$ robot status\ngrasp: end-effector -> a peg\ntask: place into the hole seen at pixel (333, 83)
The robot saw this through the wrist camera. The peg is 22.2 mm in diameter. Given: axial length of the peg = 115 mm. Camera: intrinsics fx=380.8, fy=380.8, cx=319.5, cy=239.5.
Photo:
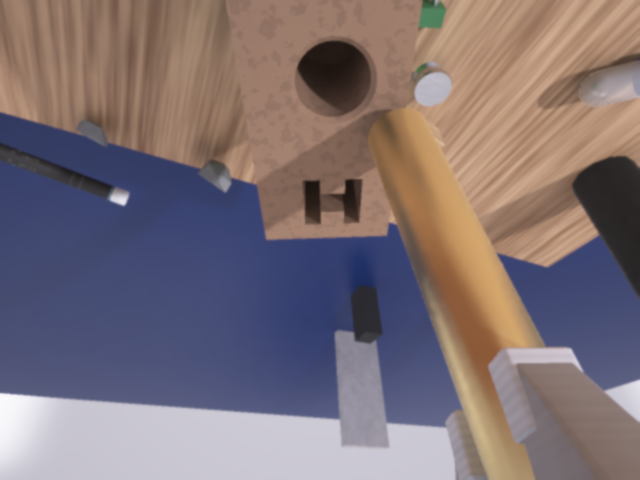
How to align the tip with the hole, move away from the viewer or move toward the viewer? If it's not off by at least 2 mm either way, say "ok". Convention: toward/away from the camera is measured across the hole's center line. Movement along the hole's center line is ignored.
toward

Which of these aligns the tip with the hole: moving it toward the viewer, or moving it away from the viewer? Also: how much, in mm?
toward, 23.7 mm

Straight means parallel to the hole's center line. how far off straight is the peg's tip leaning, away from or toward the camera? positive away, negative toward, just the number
-9.0°

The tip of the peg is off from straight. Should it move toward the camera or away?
away

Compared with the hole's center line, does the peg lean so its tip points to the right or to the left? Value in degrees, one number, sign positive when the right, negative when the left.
-4.7

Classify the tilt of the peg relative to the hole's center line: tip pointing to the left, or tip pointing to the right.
left
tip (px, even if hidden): (395, 131)
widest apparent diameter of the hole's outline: 78 px
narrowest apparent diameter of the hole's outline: 75 px
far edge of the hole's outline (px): (343, 117)
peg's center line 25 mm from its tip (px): (415, 177)
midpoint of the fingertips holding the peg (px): (497, 389)
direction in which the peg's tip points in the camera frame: [-0.15, -0.79, 0.60]
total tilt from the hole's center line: 10.1°
